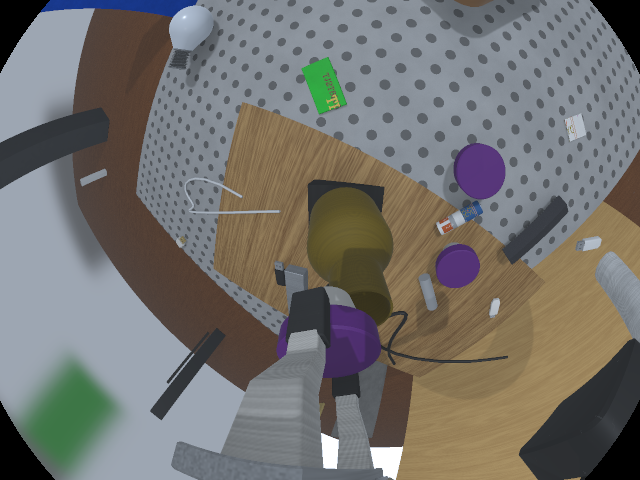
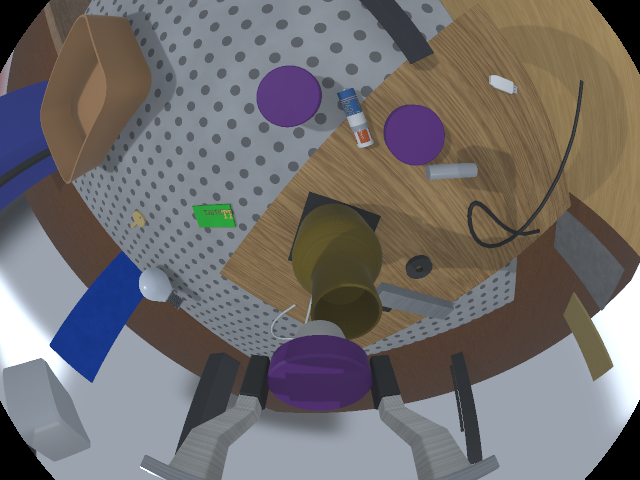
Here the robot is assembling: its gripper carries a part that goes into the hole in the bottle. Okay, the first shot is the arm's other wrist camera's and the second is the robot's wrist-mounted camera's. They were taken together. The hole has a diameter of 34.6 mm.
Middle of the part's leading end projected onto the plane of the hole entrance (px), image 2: [319, 337]
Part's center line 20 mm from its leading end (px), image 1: [328, 332]
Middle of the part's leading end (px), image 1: [328, 303]
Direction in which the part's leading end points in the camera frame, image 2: [0.00, -0.31, 0.95]
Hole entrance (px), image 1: [361, 312]
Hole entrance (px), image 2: [347, 314]
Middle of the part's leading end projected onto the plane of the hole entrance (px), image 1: [328, 303]
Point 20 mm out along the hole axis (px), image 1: [366, 340]
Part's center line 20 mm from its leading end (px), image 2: [319, 364]
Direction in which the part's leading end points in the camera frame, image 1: [0.02, -0.49, 0.87]
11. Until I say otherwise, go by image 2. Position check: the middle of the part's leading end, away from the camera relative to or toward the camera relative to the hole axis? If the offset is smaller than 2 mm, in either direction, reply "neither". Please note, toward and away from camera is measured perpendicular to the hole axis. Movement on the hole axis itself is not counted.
Away
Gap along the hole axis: 0 mm
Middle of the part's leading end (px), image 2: [319, 337]
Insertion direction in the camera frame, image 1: [0.02, -0.49, 0.87]
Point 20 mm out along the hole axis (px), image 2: [351, 341]
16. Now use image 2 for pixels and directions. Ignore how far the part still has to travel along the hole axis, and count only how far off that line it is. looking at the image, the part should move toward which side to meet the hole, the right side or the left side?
the right side
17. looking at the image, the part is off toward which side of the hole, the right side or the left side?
the left side
